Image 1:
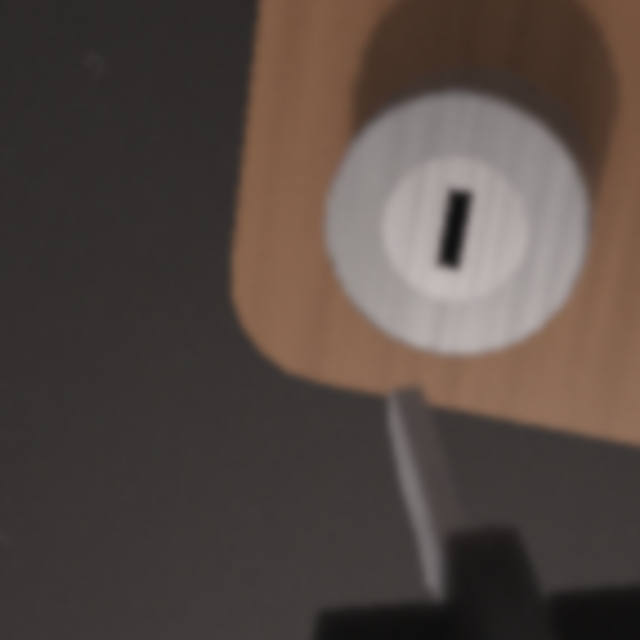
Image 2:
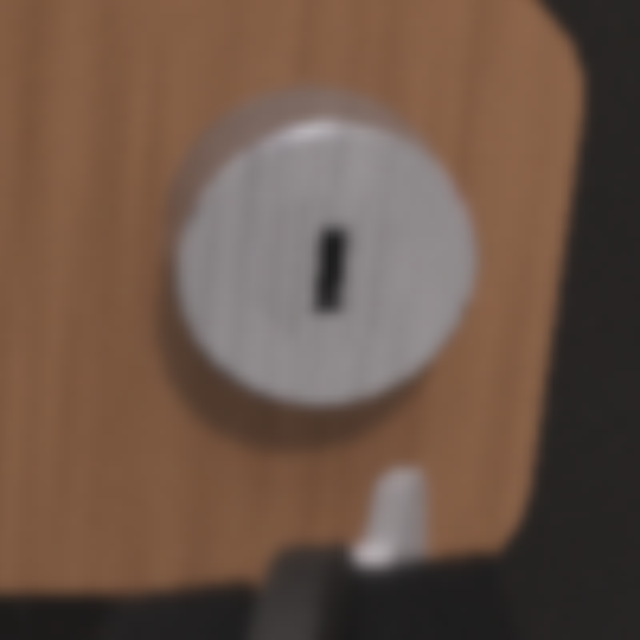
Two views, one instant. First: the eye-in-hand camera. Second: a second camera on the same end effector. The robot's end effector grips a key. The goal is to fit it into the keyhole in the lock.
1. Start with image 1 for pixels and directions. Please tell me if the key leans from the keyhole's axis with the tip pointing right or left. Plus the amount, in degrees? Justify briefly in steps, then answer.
Tip at (404, 413)
20 mm back along its center line: (446, 557)
If it were straight, that would be at (354, 537)
The difference has a component of 93.0 px right
At about 15.64 px/mm, that's 93.0 / 15.64 = 5.9 mm
Its rear end leans asin(5.9 / 20) = 17° that way, so its tip points left
Answer: Left, 17°

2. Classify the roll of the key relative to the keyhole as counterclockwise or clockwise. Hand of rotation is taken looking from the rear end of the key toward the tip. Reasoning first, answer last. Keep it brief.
Across its tip, its midline runs from (389, 415) to (419, 411)
Matched to the keyhole, that would run from (389, 412) to (418, 414)
So it's rolled about 13° counterclockwise
Answer: Counterclockwise
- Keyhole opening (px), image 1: (454, 229)
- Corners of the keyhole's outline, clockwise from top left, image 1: (448, 186), (474, 191), (460, 271), (434, 266)
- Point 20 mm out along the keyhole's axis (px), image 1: (421, 304)
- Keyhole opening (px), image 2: (330, 270)
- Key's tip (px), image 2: (408, 485)
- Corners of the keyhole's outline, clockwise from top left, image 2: (319, 225), (349, 227), (340, 313), (311, 313)
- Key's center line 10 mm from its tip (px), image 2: (393, 546)
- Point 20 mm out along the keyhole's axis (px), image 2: (377, 366)
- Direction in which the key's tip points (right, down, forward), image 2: [-0.01, -0.37, 0.93]
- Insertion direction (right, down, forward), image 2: [-0.30, -0.42, 0.86]
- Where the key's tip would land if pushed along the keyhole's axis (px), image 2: (306, 265)
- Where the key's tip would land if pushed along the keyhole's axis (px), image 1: (475, 237)

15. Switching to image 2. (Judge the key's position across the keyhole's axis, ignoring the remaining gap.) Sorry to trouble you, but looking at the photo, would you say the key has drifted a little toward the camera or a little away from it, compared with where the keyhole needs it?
toward

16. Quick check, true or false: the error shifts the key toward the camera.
True

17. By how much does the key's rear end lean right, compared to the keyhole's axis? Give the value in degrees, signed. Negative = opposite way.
-14

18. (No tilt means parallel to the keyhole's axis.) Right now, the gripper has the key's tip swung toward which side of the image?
Right

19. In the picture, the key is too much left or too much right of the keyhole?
Too much left

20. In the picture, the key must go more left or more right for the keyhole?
More right
